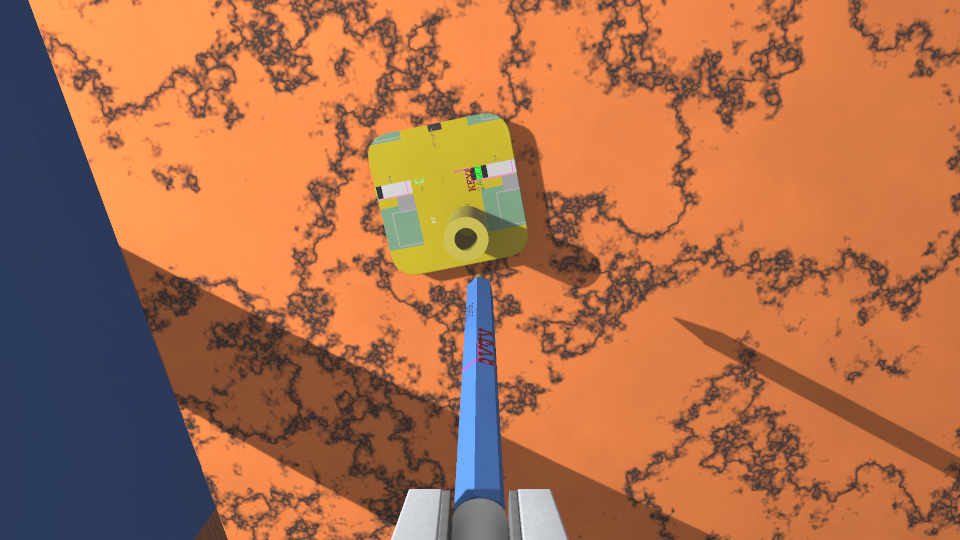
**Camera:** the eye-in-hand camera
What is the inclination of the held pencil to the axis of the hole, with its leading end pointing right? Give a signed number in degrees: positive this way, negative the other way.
0
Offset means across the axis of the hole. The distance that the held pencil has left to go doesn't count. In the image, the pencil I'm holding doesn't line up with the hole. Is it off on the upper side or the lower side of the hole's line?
lower
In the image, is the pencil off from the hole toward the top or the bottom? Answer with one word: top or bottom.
bottom
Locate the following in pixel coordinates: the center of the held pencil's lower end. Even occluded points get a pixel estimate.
(480, 273)
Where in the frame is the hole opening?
(466, 239)
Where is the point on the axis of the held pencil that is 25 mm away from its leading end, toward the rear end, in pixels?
(480, 296)
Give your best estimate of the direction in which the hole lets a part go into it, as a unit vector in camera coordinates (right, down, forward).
[-0.01, -0.22, 0.98]
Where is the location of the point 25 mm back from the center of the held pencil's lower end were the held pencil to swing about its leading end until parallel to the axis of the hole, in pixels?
(480, 289)
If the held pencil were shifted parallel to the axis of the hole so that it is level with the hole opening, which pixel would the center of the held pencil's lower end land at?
(479, 254)
